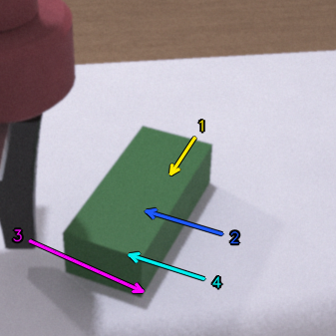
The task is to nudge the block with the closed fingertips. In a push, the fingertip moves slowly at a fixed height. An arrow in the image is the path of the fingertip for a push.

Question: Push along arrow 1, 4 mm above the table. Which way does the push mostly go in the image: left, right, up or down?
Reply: down

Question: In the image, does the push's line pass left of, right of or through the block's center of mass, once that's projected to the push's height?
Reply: Through it

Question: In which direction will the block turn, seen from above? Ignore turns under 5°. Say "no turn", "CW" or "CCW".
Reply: no turn
